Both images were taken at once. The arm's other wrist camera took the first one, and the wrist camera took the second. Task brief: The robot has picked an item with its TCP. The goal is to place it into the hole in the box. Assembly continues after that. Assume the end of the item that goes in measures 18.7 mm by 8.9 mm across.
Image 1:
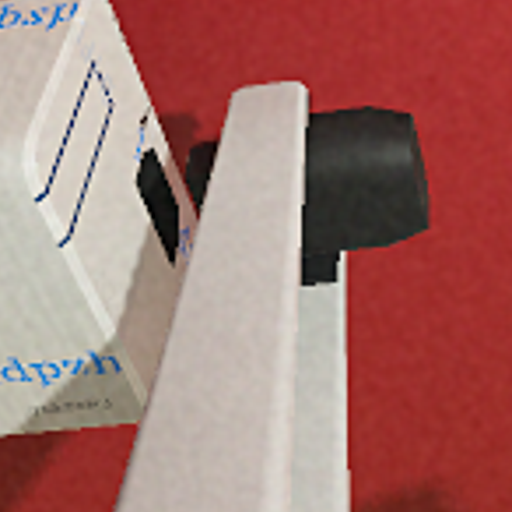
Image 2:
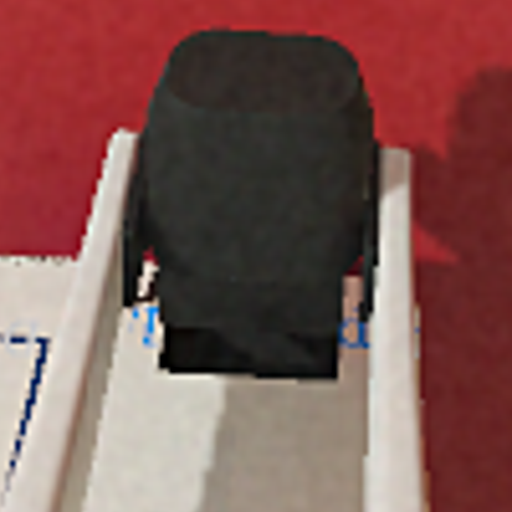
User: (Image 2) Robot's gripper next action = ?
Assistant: It's lined up and straight, so push it straight in.
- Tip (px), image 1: (206, 196)
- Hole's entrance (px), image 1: (160, 201)
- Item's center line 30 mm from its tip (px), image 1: (406, 172)
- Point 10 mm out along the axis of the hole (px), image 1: (225, 194)
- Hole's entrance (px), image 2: (251, 339)
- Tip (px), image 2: (253, 296)
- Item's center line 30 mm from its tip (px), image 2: (261, 86)
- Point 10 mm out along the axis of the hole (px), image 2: (254, 277)
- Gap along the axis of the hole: 7 mm
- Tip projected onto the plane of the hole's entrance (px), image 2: (251, 339)
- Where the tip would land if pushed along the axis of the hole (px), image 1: (160, 201)
